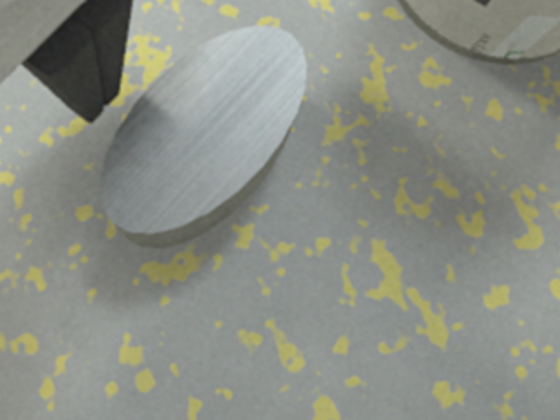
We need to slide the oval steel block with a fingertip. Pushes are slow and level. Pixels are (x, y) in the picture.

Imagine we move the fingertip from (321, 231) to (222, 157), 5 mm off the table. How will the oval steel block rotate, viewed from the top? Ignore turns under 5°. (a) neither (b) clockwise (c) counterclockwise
a
